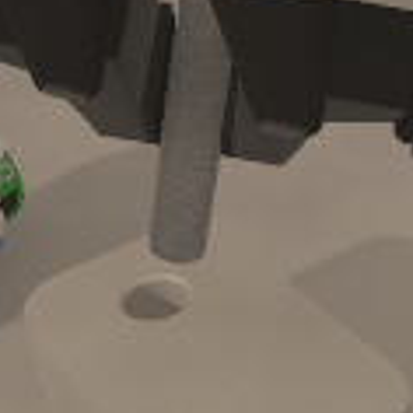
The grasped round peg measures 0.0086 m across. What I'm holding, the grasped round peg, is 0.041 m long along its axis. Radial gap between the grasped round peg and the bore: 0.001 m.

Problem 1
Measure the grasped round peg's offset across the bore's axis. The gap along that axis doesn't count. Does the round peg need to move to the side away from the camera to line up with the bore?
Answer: Yes
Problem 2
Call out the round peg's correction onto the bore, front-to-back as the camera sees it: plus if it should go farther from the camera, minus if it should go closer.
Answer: +4.4 mm
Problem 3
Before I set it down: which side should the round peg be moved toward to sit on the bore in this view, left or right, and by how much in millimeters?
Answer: Left, 4.6 millimeters
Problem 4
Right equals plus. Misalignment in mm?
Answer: 4.6 mm
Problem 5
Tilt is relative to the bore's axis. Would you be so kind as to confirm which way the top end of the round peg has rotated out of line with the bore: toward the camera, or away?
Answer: Toward
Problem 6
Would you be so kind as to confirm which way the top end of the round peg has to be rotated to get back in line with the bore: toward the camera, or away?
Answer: Away
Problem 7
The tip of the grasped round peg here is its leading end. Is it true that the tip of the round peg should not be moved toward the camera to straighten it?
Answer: No
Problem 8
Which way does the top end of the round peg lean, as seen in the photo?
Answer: Right
